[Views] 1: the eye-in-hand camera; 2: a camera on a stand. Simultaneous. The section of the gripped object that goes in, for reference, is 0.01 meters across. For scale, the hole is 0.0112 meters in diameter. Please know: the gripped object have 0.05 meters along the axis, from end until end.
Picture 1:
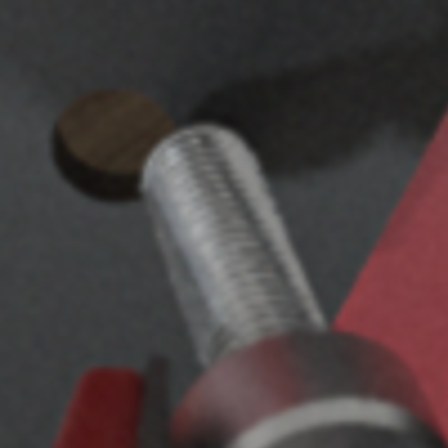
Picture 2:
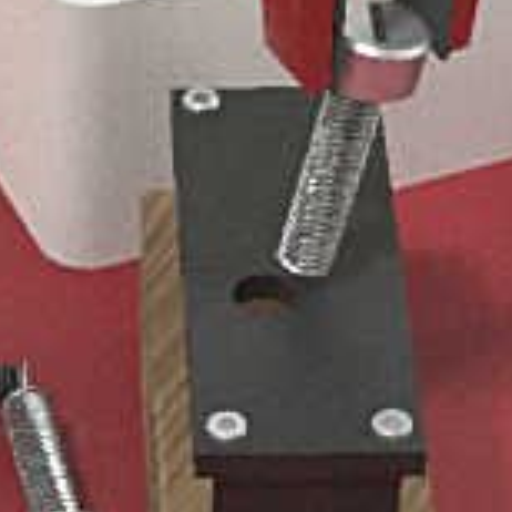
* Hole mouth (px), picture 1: (115, 147)
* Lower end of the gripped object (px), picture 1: (198, 175)
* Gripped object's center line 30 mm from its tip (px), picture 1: (270, 365)
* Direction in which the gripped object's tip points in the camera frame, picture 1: [-0.22, -0.50, 0.84]
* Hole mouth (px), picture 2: (264, 294)
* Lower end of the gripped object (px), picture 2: (304, 261)
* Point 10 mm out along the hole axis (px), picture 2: (267, 251)
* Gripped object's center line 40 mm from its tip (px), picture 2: (362, 71)
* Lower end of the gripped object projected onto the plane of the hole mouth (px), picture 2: (302, 283)
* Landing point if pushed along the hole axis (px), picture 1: (201, 148)
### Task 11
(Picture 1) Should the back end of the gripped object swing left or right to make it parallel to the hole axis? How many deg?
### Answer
Left, 13 degrees
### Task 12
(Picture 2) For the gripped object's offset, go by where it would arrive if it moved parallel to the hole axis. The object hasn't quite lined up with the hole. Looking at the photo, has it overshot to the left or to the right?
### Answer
It has overshot to the right.
